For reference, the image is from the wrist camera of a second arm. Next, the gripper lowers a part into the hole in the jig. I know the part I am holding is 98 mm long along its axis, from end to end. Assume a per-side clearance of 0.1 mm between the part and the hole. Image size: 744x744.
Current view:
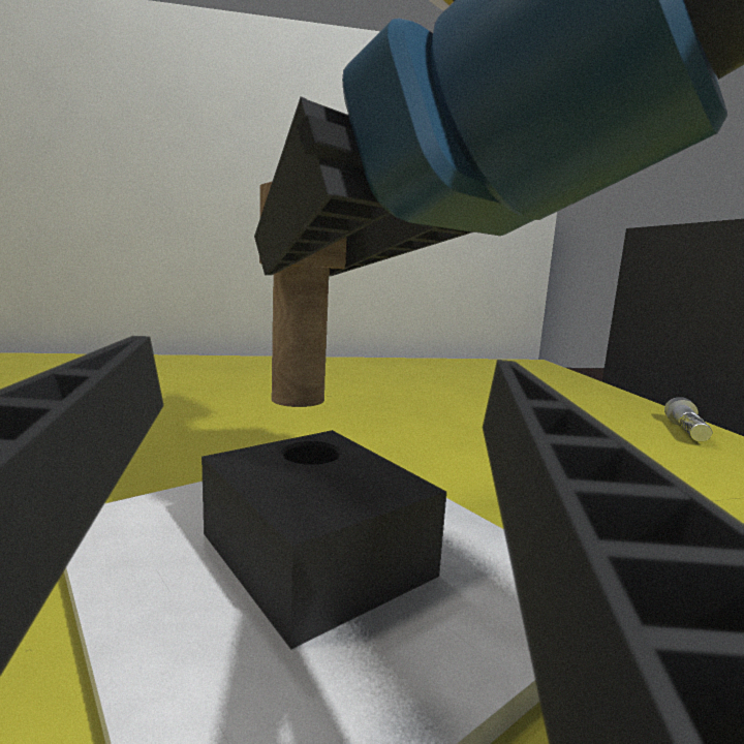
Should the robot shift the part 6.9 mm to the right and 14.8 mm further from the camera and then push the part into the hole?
Not yet. That move goes the wrong way. Move the part 6.9 mm to the right and 14.8 mm nearer to the camera. Then push it straight in.
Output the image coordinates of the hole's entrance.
(311, 452)
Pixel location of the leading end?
(298, 399)
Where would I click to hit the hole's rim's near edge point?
(311, 463)
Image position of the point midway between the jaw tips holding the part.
(295, 257)
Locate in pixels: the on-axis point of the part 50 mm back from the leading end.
(300, 295)
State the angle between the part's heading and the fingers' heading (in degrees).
65 deg
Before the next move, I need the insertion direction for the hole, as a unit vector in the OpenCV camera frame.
[-0.05, 0.97, 0.22]
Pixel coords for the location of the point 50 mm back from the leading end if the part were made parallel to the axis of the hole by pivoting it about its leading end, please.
(299, 295)
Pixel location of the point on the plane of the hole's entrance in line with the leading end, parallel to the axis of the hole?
(297, 440)
